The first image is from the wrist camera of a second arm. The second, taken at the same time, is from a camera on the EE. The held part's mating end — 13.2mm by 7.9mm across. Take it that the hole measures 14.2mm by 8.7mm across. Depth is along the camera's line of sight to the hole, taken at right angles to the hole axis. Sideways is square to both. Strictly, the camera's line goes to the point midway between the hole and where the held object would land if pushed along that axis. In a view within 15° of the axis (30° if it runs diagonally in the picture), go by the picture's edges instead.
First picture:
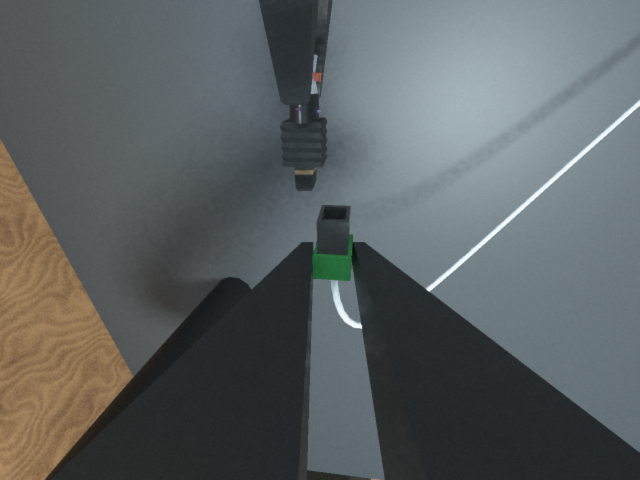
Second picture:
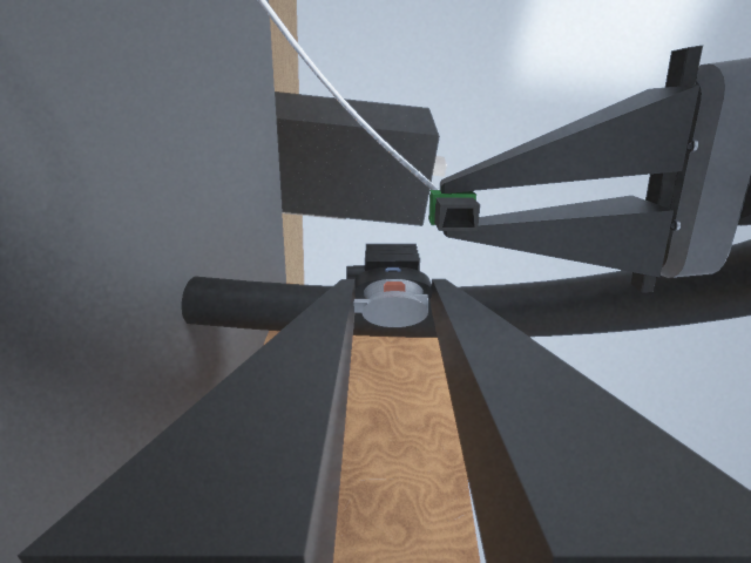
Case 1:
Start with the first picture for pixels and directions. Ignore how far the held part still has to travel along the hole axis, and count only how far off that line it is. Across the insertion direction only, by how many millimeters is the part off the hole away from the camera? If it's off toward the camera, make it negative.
+32 mm
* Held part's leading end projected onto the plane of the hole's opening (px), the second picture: (389, 252)
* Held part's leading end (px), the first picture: (306, 188)

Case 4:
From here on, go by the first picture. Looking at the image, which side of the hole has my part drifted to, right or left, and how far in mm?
Left, 12 mm

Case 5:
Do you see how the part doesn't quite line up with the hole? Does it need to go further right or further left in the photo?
It needs to go further right.
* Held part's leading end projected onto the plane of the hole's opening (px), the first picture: (306, 188)
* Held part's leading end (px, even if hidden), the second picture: (389, 252)
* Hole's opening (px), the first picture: (334, 213)
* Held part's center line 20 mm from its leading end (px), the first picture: (305, 144)
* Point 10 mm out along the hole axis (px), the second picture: (464, 224)

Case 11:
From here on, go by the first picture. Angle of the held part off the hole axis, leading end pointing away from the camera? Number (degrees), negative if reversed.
0
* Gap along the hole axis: 0 mm
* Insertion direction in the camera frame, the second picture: [0.00, -0.42, 0.91]
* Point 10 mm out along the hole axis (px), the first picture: (335, 187)
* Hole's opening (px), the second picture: (459, 218)
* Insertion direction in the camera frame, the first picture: [0.01, 0.89, 0.45]
